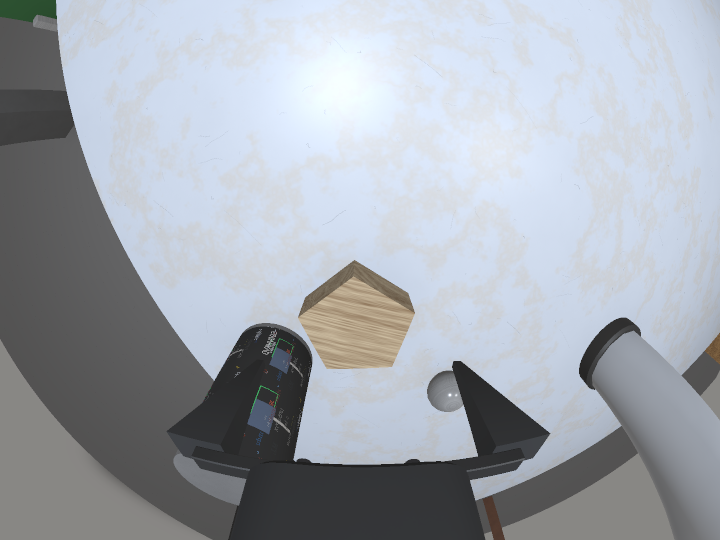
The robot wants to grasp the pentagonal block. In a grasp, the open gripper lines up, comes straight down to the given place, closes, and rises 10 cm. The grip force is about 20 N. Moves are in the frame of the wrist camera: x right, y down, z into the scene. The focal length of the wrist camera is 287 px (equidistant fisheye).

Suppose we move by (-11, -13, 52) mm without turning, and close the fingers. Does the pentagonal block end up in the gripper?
Yes.
